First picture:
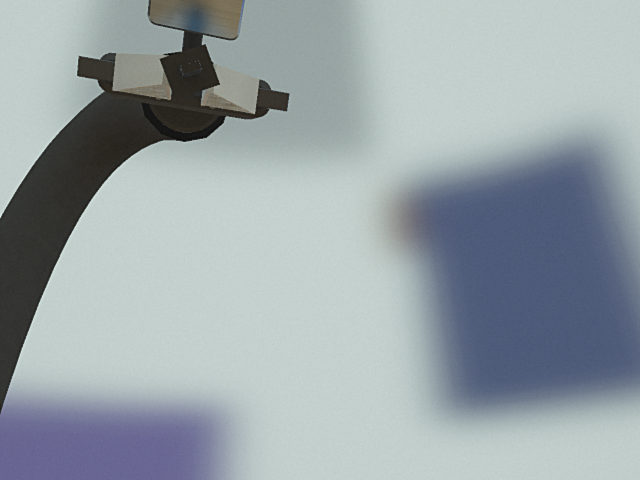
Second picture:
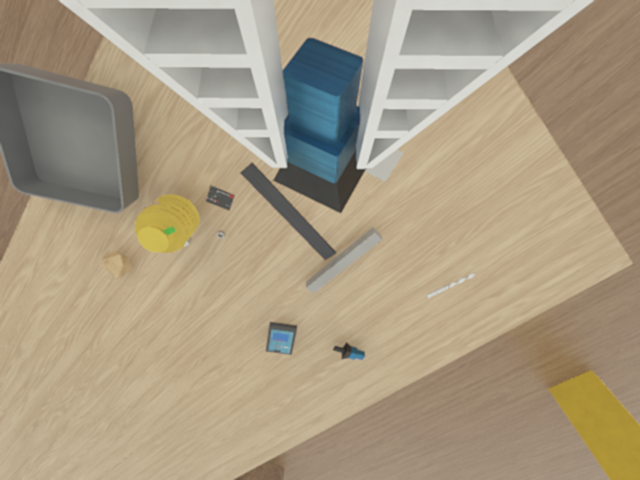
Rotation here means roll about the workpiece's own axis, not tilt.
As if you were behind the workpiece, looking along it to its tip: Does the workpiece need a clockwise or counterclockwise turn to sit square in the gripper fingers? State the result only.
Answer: Counterclockwise
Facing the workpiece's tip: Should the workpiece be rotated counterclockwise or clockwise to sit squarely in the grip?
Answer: Clockwise
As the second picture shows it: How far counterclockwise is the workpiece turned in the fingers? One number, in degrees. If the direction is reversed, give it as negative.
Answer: -28
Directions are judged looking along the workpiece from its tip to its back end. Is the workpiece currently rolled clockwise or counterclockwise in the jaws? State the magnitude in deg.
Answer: Counterclockwise, 28 degrees
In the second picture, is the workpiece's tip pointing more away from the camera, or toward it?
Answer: Away
